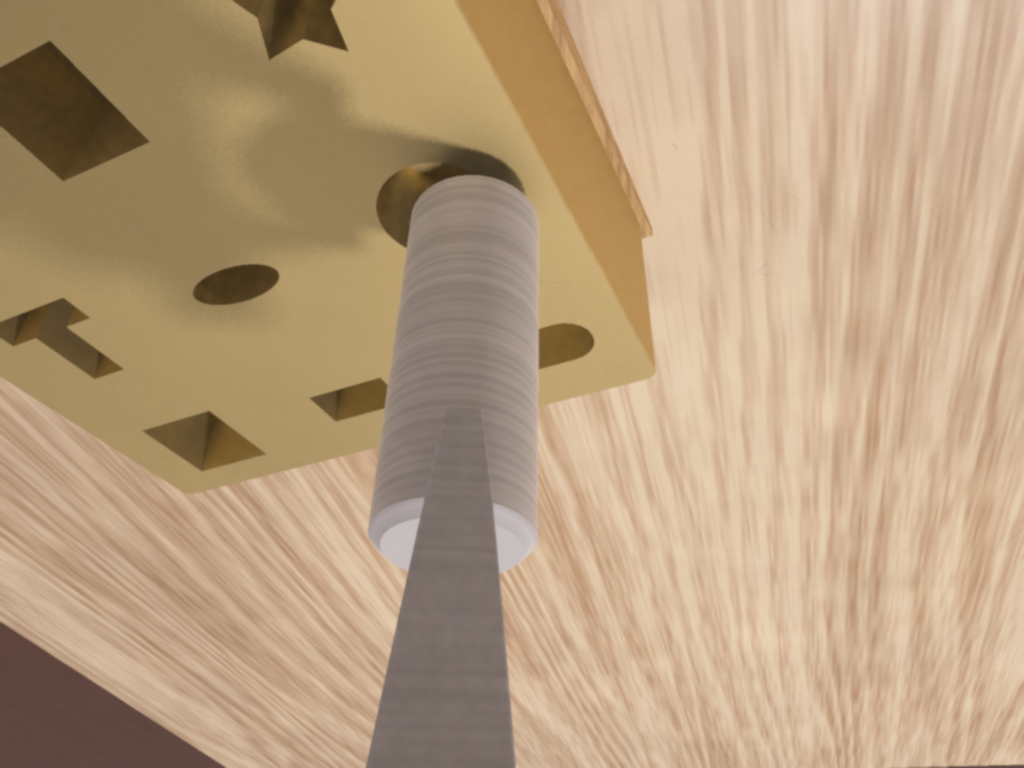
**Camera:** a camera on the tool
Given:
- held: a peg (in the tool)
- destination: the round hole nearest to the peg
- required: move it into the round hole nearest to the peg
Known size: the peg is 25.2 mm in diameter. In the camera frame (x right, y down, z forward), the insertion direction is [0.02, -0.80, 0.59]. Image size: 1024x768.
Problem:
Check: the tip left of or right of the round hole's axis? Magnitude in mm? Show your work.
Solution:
Tip at [475, 219], round hole at [438, 212]
Gap along the axis ≈ 4.9 mm
Pushed straight in, it lands at [476, 202]
Its miss has a component of 37.1 px right
Scale that way ≈ 4.94 px/mm
Offset = 37.1 / 4.94 = 7.5 mm
=> right, 7.5 mm

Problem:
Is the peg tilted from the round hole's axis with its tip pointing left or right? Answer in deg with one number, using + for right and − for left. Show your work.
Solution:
Tip at [475, 219]
30 mm back along its center line: [467, 335]
If it were straight, that would be at [468, 335]
The difference has a component of 1.4 px left
At about 5.65 px/mm, that's 1.4 / 5.65 = 0.2 mm
Its rear end leans asin(0.2 / 30) = 0° that way
=> 0

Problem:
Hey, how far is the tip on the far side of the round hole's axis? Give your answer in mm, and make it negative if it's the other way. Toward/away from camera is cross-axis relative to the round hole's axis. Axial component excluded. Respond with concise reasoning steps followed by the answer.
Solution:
Tip at [475, 219], round hole at [438, 212]
Gap along the axis ≈ 4.9 mm
Pushed straight in, it lands at [476, 202]
Its miss has a component of 13.4 px toward the camera
Scale that way ≈ 3.74 px/mm
Offset = 13.4 / 3.74 = 3.6 mm
=> -3.6
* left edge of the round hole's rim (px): [376, 206]
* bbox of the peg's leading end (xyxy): [422, 176, 528, 257]
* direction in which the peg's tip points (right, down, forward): [0.02, -0.80, 0.60]
